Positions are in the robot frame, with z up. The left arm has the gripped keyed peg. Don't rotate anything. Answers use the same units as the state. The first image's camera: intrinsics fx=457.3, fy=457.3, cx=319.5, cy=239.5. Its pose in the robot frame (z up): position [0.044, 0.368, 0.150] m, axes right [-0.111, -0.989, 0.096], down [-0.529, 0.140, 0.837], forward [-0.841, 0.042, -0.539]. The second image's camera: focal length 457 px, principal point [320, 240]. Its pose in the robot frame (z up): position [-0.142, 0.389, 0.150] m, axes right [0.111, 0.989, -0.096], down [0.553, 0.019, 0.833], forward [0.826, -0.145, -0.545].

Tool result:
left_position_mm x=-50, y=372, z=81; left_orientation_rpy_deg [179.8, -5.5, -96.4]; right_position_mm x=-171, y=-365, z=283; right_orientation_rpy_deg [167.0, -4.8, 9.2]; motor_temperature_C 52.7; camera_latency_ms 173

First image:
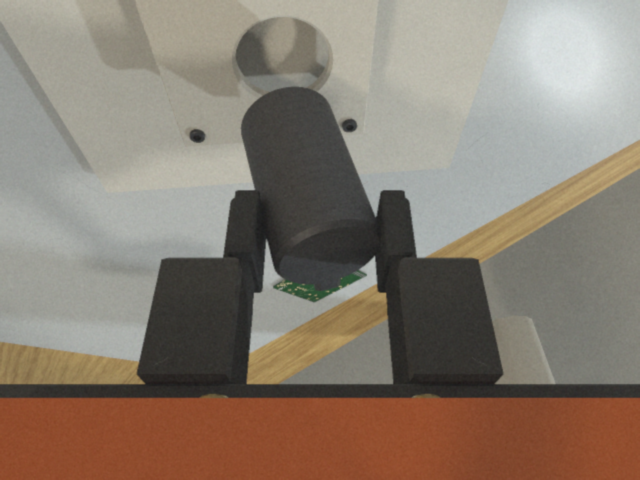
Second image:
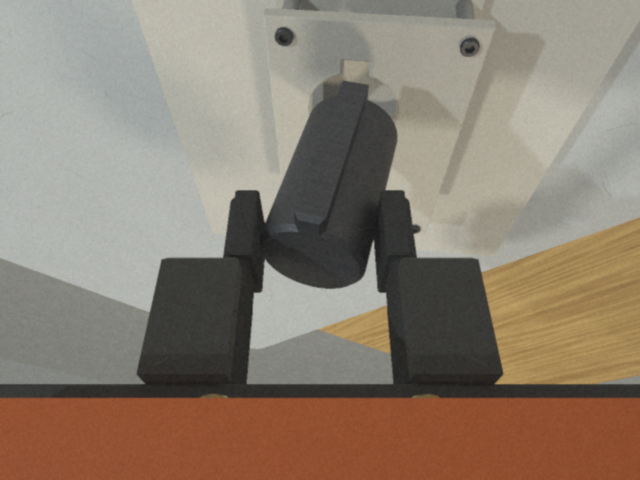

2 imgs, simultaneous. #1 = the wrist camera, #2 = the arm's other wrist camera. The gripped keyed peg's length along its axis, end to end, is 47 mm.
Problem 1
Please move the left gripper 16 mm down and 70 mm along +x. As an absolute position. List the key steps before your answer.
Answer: Now at x=-50, y=372, z=81
Move by x=70, y=0, z=-16
x: -50 + 70 = 20
y: 372 + 0 = 372
z: 81 - 16 = 65
So: x=20, y=372, z=65
